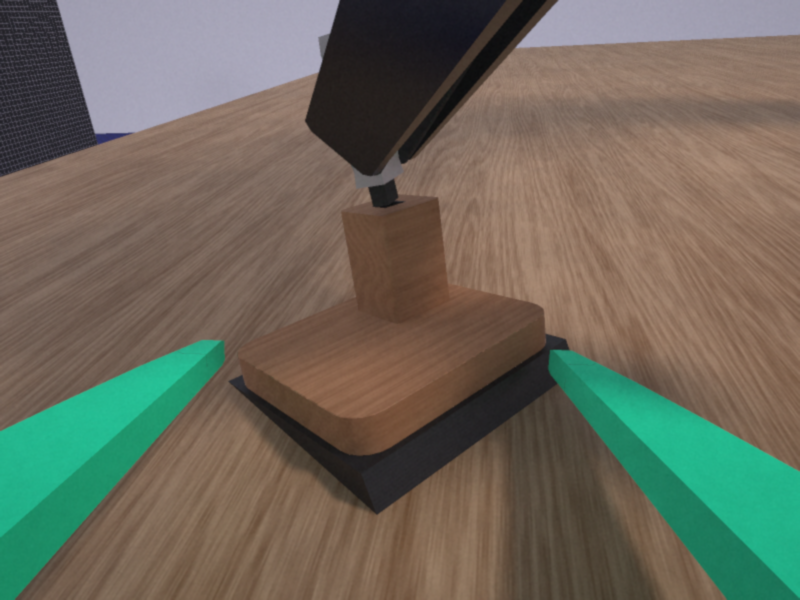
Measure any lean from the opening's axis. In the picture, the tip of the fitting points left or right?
right
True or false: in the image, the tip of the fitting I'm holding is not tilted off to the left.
True
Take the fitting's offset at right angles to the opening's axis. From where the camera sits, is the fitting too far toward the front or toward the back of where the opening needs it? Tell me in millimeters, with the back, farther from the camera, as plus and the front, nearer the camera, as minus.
-8.2 mm
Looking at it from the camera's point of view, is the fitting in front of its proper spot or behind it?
front
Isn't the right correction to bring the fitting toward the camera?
No
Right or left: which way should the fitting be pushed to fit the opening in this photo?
It should be pushed to the right.
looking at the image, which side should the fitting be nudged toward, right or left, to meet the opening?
right
